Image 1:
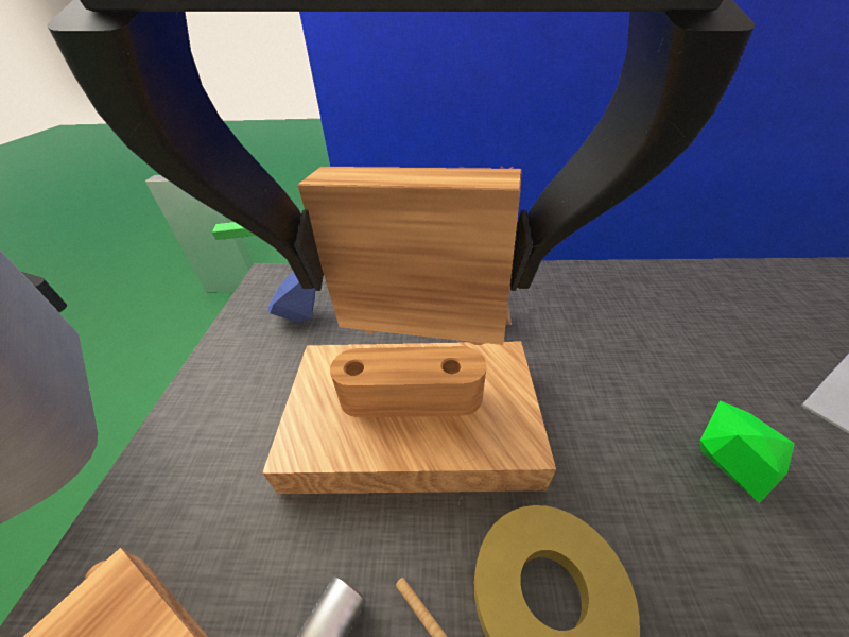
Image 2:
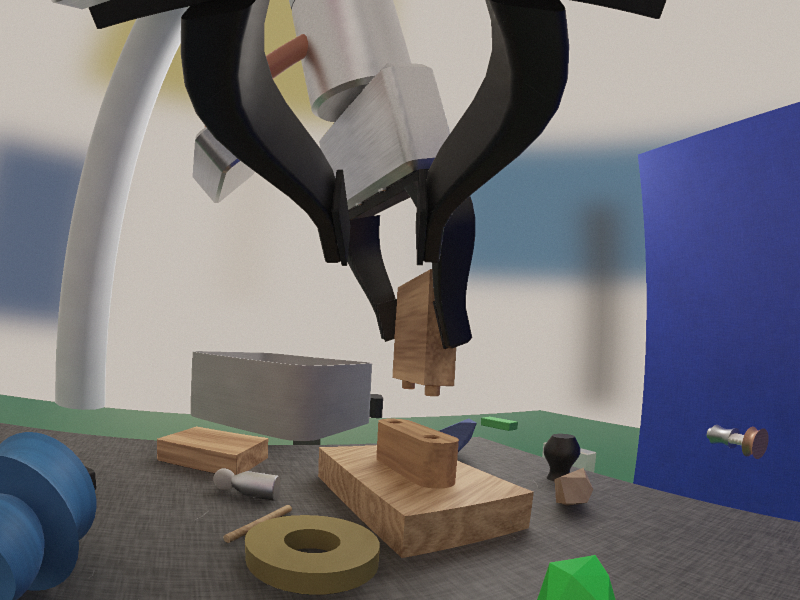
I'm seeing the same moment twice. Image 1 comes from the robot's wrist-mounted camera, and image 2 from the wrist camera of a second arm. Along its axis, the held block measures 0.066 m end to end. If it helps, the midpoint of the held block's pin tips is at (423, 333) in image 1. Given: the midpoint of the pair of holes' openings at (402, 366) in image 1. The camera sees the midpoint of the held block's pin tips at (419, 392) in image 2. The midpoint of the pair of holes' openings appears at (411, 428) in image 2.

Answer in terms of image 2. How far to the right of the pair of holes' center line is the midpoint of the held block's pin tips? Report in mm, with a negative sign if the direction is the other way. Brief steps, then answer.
Bottom at (419, 392), pair of holes at (411, 428)
Gap along the axis ≈ 24.5 mm
Pushed straight in, it lands at (416, 432)
Its miss has a component of 5.0 px to the right
Scale that way ≈ 1.66 px/mm
Offset = 5.0 / 1.66 = 3.0 mm
=> 3.0
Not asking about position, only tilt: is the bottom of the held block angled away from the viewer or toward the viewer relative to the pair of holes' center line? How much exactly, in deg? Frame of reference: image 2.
toward, 2°
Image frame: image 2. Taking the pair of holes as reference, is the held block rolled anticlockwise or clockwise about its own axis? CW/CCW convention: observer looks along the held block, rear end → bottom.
clockwise
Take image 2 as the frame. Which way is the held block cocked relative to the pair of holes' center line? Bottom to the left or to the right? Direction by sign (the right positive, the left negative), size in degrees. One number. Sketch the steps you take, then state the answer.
Bottom at (419, 392)
50 mm back along its center line: (423, 307)
If it were straight, that would be at (423, 307)
The difference has a component of 0.1 px to the left
At about 1.69 px/mm, that's 0.1 / 1.69 = 0.1 mm
Its rear end leans asin(0.1 / 50) = 0° that way
=> 0
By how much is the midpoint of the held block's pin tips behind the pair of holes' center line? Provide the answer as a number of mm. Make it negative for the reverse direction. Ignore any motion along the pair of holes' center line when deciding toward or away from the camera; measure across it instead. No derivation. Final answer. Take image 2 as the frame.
-10.5
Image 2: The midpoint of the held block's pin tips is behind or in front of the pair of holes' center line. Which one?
in front
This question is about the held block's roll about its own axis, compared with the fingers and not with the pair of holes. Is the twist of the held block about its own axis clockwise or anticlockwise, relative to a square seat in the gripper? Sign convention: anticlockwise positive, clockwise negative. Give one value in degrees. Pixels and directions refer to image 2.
-13
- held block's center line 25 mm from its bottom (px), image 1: (418, 285)
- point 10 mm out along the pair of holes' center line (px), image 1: (401, 352)
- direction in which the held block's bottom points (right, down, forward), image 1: [0.06, 0.76, 0.65]
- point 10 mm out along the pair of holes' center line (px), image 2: (412, 413)
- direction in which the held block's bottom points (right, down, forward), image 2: [-0.06, 0.99, -0.13]
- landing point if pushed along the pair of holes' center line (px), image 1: (424, 370)
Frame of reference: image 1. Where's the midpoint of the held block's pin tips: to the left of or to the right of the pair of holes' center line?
right
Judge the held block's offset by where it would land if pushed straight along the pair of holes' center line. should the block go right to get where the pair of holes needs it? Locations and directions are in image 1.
no
